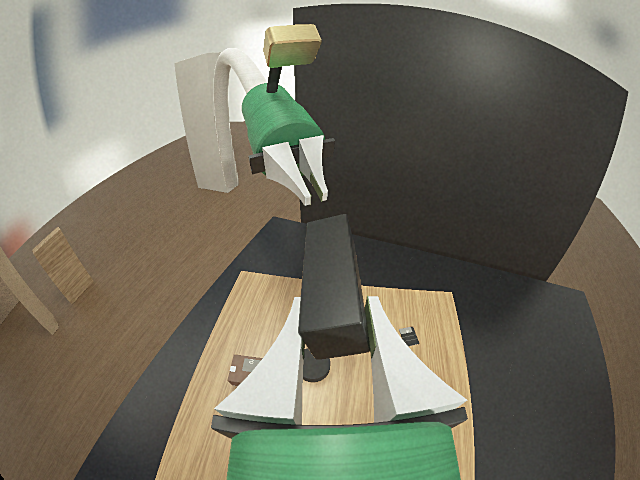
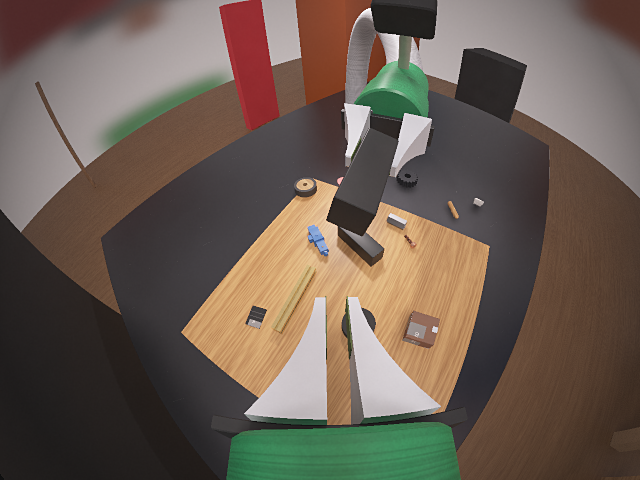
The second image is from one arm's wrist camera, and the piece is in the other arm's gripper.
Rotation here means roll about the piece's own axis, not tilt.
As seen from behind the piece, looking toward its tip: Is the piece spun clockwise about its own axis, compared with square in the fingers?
No
